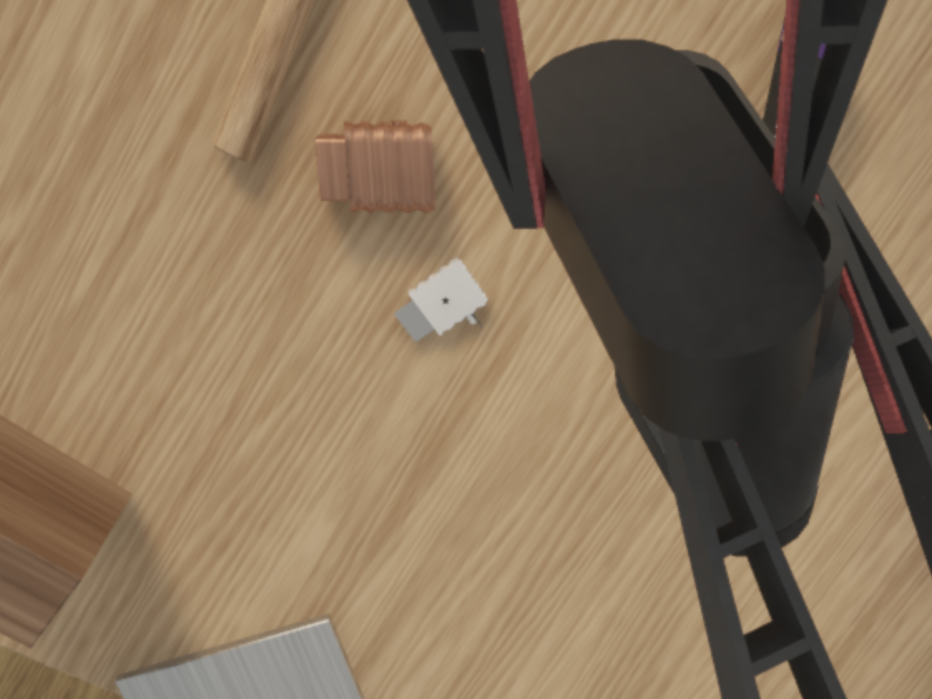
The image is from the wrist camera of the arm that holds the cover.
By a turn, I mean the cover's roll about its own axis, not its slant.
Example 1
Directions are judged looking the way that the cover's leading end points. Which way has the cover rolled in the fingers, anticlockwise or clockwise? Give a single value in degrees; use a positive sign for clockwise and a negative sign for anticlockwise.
-23
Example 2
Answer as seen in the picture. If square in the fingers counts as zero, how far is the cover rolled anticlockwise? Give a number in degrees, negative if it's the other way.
23
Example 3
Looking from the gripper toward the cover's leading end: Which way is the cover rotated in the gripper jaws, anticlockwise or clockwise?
anticlockwise
